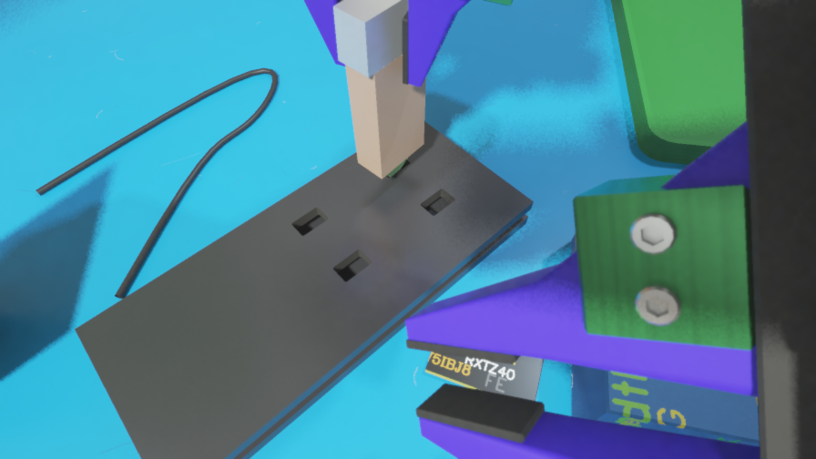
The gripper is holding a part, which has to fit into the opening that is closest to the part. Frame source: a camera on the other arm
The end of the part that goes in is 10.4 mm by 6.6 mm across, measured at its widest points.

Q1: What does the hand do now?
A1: Turn the part 6 degrees clockwise, as seen from its back end. Shift the part 0.7 mm right and 4.3 mm away from the camera. Then slide it straight in.
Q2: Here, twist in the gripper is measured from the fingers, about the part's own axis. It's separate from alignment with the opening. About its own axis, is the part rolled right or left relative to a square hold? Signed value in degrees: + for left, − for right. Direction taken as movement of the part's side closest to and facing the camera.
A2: 20
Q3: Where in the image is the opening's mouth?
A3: (393,165)
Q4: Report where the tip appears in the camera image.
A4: (392,170)
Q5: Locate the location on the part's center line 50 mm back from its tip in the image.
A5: (386,43)
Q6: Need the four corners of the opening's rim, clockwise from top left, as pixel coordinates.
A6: (376,167), (398,153), (411,163), (388,178)
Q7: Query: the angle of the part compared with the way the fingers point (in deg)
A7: 4 degrees
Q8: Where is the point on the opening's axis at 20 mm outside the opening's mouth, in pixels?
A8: (392,123)
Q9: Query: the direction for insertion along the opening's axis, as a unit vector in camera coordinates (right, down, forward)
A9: [0.01, 0.58, 0.82]
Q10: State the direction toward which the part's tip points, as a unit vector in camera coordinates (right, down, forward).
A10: [0.01, 0.58, 0.82]
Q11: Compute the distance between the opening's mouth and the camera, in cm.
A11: 17.1 cm
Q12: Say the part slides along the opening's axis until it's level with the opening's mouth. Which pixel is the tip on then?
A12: (392,174)
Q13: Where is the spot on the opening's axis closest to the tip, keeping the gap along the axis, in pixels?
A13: (393,161)
